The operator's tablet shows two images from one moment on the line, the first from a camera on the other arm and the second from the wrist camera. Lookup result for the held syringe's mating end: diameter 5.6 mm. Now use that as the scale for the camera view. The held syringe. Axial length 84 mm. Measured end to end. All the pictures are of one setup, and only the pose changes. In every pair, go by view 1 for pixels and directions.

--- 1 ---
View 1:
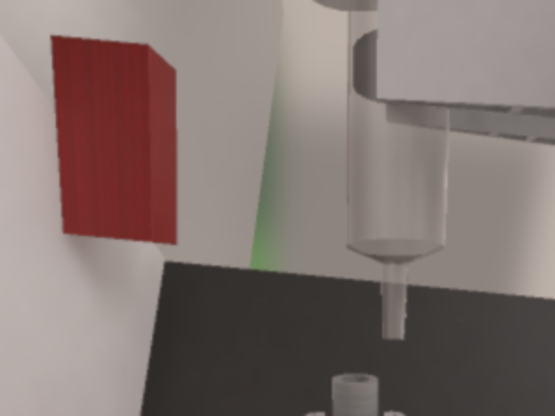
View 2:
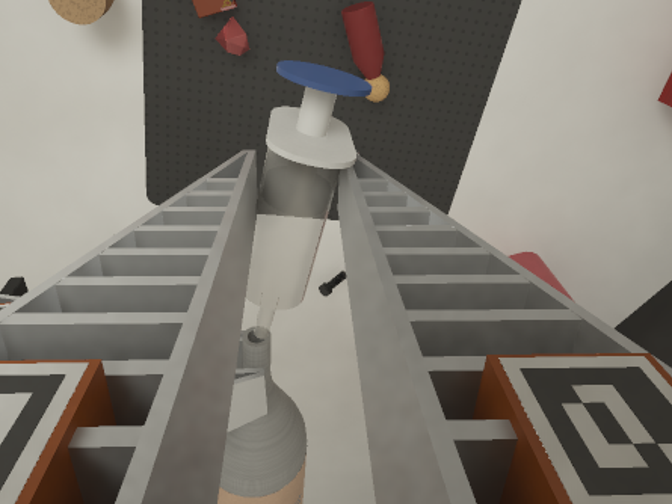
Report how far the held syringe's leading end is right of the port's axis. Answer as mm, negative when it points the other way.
8
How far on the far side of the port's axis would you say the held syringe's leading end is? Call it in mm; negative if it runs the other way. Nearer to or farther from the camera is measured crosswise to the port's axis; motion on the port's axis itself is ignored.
1

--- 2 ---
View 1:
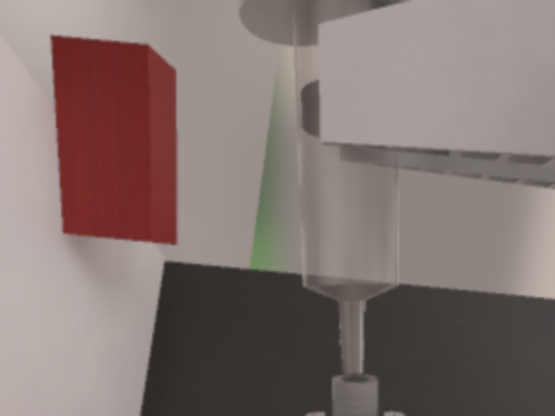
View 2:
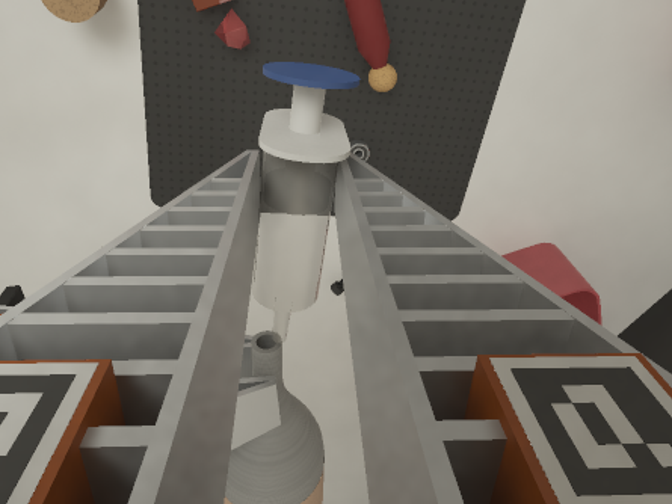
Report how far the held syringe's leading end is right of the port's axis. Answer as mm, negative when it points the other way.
0
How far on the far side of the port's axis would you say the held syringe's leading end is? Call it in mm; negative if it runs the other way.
4
